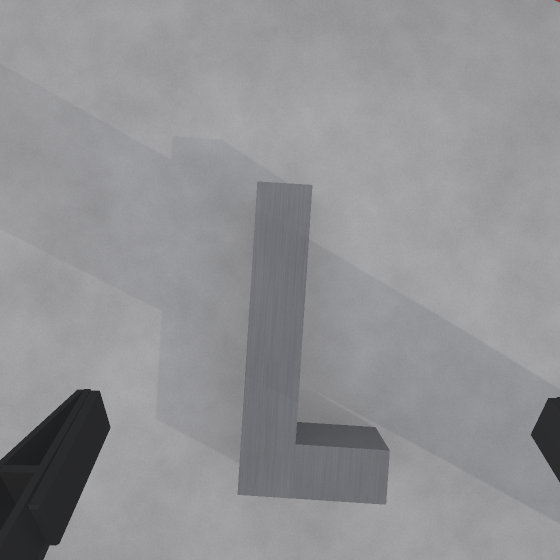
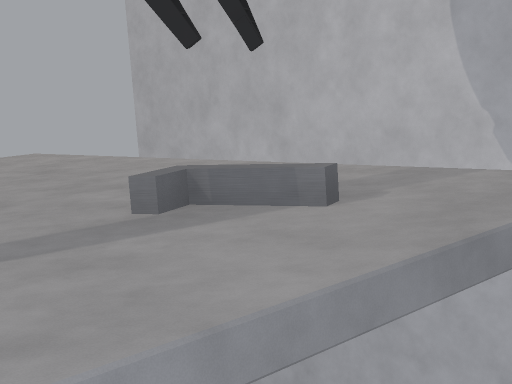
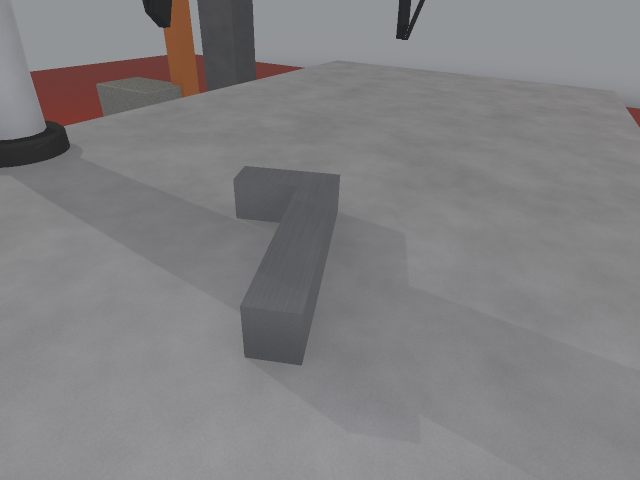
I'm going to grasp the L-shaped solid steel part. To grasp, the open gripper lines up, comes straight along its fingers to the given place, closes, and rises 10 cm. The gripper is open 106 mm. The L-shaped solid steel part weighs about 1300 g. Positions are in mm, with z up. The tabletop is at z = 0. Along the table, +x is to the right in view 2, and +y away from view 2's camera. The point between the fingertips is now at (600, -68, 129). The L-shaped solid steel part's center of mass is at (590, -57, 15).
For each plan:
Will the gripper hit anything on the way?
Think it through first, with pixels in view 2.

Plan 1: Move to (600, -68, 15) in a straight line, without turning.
Path of the gripper's tip: (228, 45) to (238, 186)
Height above the table: 129 mm to 15 mm
Nothing is in the way.
Answer: No.
